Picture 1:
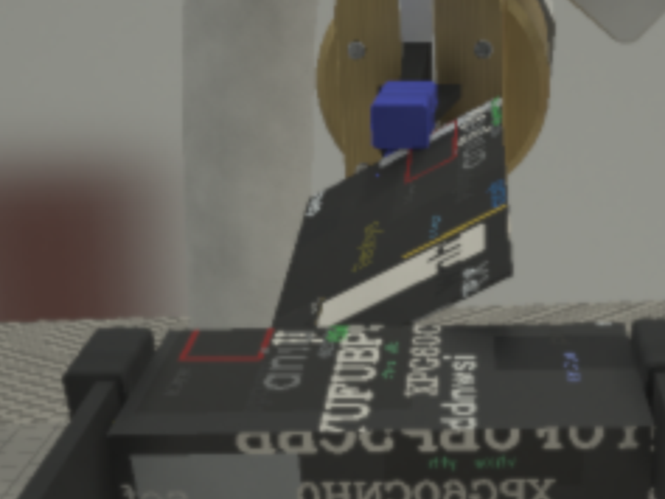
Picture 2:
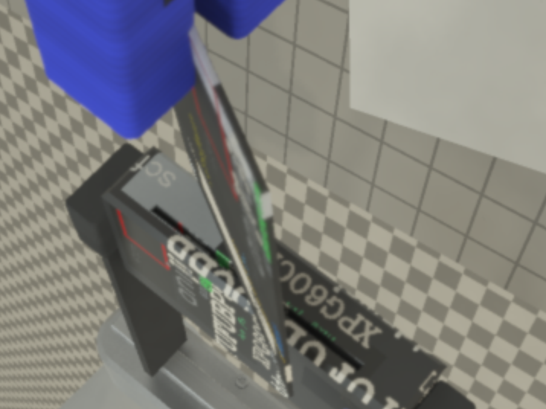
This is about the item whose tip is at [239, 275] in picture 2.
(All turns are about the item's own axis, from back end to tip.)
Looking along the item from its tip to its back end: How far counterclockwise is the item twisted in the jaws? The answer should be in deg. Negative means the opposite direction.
28
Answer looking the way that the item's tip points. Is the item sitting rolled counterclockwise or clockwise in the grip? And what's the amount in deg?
28° clockwise
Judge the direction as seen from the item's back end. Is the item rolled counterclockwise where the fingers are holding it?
No
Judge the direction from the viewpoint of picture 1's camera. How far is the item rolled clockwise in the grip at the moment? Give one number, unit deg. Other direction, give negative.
-28
